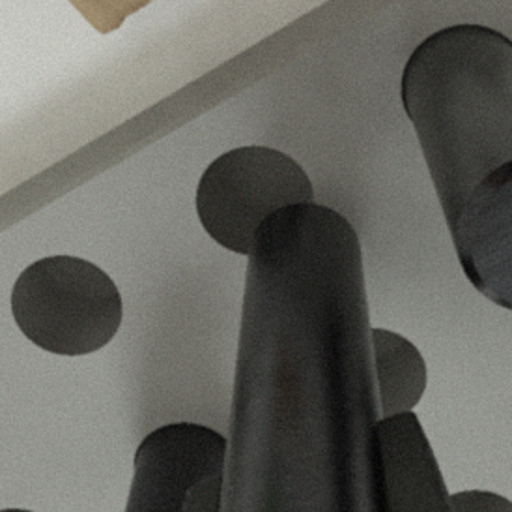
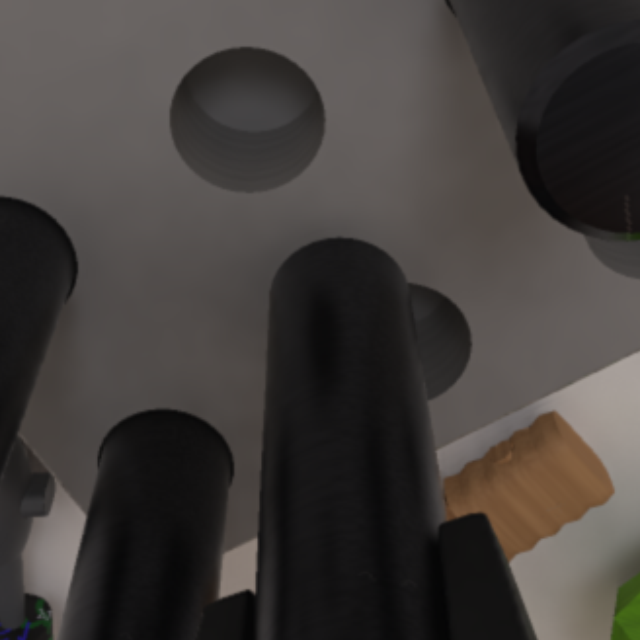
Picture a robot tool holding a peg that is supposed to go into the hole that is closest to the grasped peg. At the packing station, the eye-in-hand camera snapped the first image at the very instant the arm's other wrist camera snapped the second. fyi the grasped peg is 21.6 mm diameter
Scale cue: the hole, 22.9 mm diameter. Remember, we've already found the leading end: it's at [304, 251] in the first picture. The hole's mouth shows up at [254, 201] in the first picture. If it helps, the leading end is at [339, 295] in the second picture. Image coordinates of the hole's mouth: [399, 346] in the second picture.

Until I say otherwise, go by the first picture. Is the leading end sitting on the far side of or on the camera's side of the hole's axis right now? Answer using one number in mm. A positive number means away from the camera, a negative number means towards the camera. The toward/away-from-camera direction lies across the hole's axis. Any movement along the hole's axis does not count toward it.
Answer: 9
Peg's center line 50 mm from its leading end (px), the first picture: [305, 401]
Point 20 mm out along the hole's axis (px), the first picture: [249, 247]
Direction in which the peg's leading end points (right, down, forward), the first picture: [0.06, -0.33, 0.94]
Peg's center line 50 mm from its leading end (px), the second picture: [351, 503]
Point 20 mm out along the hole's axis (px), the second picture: [409, 419]
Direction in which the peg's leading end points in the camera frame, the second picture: [0.02, -0.40, 0.92]
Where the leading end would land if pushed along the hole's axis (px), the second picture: [339, 292]
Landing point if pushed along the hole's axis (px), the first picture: [304, 249]
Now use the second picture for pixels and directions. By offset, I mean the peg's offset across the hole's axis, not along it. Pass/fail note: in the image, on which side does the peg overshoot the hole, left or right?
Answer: Left
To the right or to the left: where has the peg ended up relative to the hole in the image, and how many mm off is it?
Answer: To the left, 9 mm
